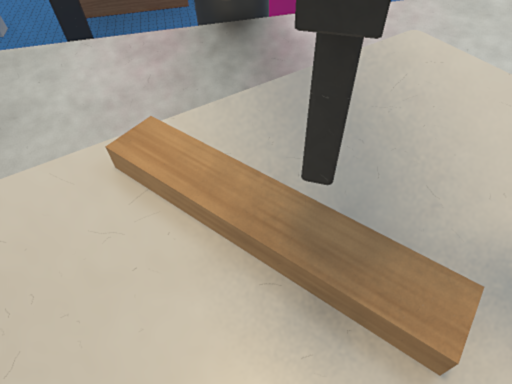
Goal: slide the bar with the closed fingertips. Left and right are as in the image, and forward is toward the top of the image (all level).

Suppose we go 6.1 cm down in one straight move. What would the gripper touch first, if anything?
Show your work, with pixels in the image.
Path of the gripper's tip: (318, 172) to (307, 245)
Height above the table: 5.4 cm to -0.7 cm
After 3.6 cm, a finger hits the bar at (299, 214).
Answer: The bar
